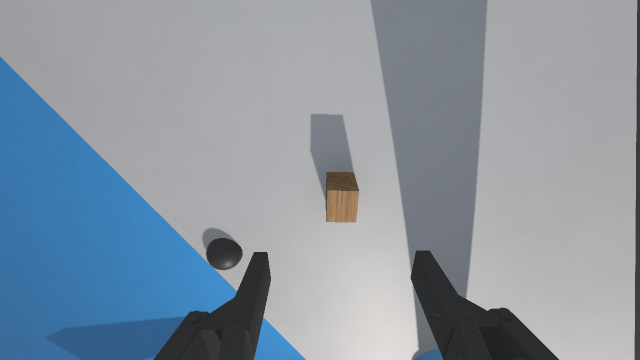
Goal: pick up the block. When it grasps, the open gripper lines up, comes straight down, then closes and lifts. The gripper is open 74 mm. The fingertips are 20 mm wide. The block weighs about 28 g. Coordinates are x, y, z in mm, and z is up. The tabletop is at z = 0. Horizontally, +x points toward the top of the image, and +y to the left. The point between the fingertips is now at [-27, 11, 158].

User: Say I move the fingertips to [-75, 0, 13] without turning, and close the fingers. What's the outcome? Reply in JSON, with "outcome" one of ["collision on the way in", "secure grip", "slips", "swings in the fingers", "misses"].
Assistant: {"outcome": "secure grip"}

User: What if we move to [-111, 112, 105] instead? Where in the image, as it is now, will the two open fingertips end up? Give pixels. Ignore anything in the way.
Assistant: [170, 292] and [258, 291]

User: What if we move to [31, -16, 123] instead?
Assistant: [322, 137] and [461, 136]
